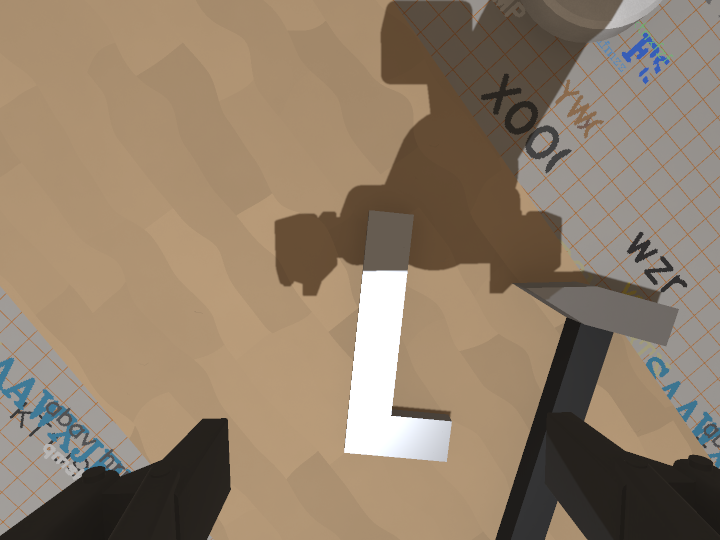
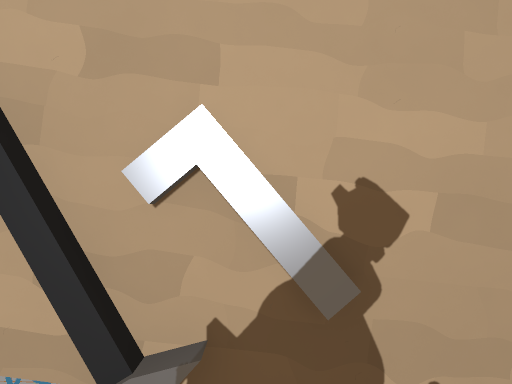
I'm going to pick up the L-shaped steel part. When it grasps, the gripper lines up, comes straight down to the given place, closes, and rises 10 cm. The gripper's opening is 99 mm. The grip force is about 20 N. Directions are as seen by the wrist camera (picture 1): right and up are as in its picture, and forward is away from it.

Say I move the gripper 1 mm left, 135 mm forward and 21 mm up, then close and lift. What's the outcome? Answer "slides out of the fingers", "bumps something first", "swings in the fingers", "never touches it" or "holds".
holds

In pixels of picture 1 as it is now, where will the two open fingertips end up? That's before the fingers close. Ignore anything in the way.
(294, 327) and (451, 325)

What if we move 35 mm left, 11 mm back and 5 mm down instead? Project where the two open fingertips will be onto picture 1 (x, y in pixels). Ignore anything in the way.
(95, 489) and (441, 482)

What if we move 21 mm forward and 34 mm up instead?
(247, 333) and (520, 329)

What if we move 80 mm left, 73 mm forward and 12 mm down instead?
(111, 414) and (315, 410)

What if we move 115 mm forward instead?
(290, 368) and (459, 365)
